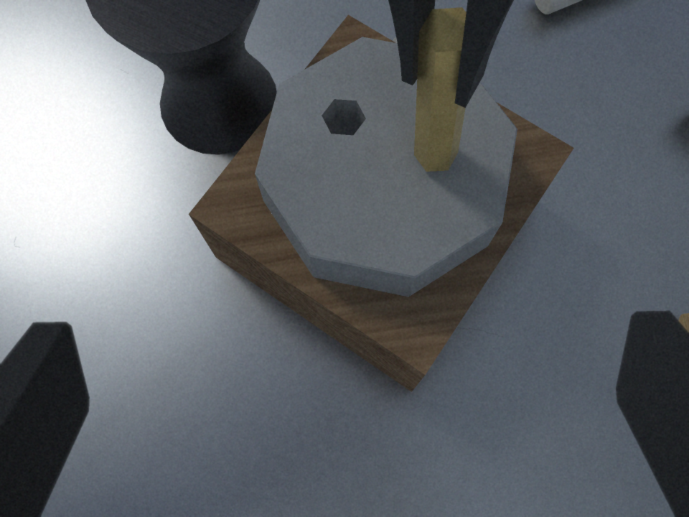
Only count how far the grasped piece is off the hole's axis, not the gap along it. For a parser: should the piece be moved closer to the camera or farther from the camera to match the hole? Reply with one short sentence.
It should be moved farther from the camera.
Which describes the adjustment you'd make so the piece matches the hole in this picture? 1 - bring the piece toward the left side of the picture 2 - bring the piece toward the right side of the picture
1
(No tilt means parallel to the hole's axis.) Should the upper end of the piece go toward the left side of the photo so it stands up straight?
No
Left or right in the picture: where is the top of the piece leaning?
Left
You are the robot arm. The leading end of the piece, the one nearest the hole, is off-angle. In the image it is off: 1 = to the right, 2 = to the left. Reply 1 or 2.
1
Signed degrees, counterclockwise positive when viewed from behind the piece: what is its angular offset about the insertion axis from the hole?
+6
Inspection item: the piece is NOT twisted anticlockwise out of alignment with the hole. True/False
False
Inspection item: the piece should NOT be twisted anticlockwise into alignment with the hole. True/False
True
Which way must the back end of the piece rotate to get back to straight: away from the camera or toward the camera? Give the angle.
Toward the camera, 2°
